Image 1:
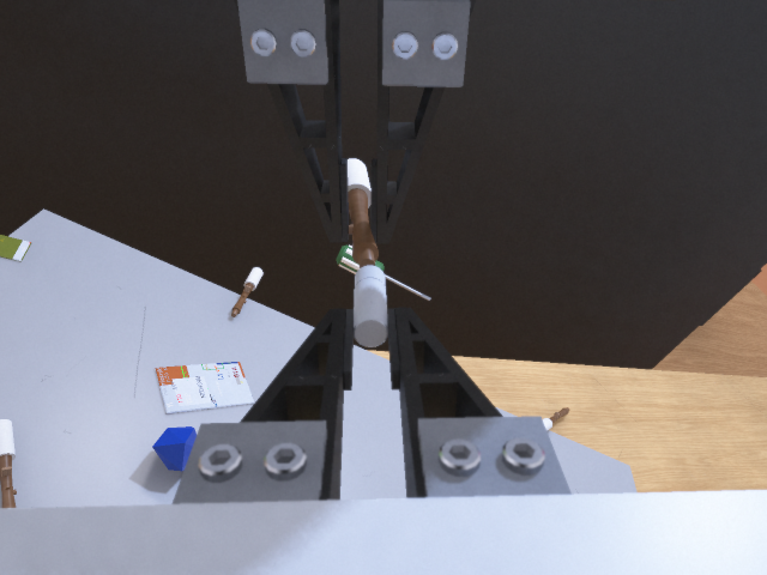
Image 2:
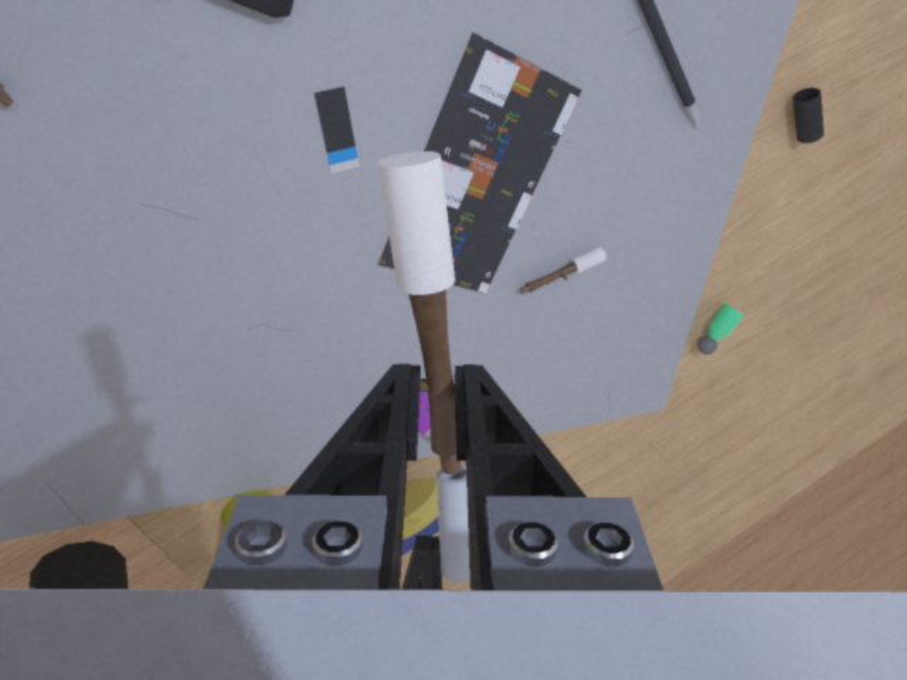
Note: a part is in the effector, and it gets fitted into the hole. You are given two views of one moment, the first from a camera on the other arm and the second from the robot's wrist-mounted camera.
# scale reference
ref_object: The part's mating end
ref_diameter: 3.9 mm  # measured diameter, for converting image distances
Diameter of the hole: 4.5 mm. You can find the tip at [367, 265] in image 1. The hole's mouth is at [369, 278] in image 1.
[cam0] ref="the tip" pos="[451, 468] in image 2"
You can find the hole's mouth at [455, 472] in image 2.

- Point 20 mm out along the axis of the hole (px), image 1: [369, 243]
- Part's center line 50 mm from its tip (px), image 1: [353, 182]
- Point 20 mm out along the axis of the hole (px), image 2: [451, 379]
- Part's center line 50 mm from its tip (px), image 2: [416, 212]
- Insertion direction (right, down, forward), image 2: [0.03, 0.92, 0.39]
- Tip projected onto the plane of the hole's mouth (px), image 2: [452, 479]
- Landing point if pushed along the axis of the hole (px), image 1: [367, 270]

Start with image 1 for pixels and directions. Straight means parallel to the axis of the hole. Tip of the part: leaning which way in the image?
Right

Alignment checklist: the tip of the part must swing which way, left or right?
left

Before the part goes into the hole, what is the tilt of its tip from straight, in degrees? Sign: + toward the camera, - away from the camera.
-5°

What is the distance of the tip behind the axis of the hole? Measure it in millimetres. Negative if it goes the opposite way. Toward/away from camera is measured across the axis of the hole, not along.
-2
